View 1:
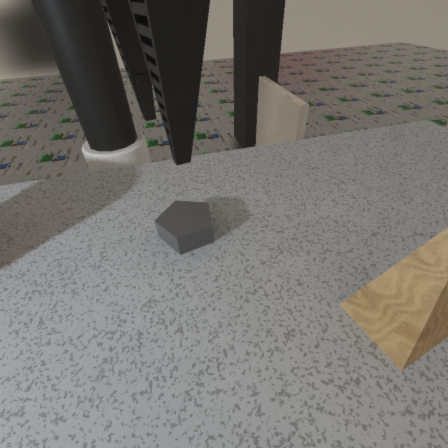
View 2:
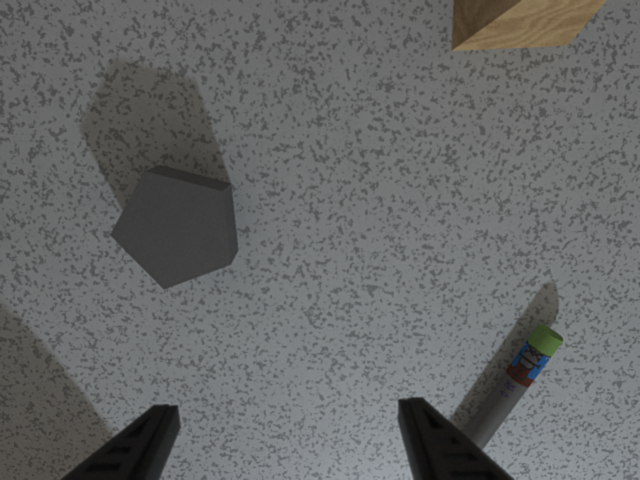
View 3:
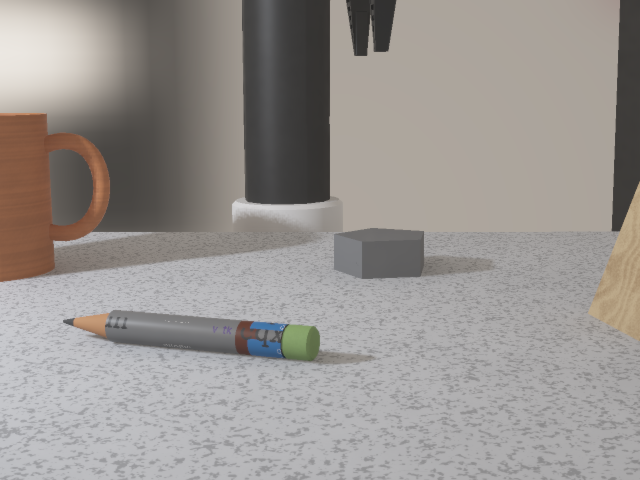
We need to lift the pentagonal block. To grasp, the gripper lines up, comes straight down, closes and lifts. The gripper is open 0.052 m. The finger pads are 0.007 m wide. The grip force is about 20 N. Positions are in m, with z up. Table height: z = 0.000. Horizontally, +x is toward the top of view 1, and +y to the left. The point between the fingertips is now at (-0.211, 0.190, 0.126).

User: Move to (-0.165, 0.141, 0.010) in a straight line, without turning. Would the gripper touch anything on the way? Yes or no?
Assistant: No
